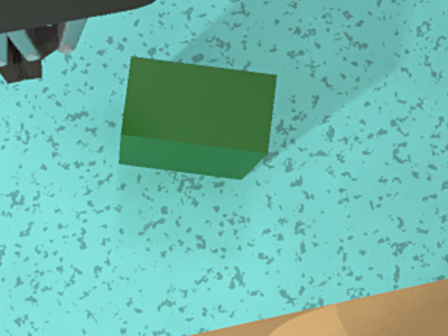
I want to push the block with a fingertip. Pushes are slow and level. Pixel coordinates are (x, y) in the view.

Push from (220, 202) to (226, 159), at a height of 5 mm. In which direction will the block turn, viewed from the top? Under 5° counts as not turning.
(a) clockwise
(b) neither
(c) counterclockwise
c
